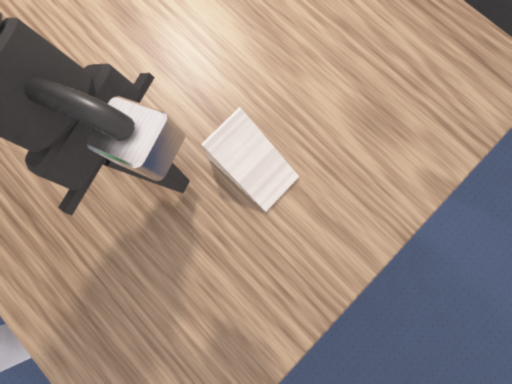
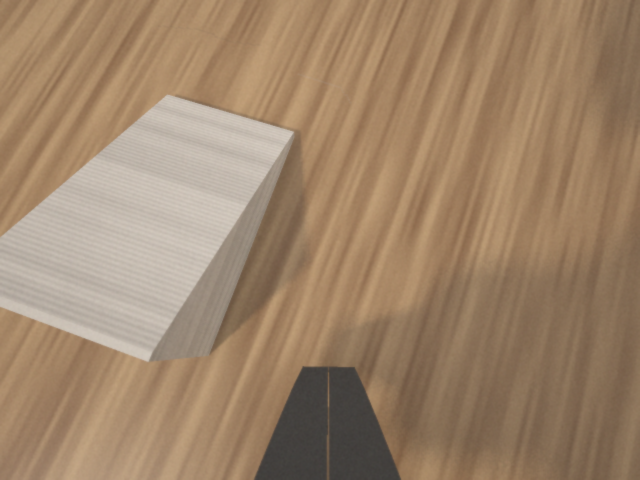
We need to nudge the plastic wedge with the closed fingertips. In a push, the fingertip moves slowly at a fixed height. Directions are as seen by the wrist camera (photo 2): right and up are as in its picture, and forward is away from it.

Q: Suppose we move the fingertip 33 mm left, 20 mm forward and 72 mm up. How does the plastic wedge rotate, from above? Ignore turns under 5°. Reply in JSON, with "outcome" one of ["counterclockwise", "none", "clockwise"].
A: {"outcome": "counterclockwise"}

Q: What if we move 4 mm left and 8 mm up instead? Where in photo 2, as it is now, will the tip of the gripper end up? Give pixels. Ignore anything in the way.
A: (315, 342)
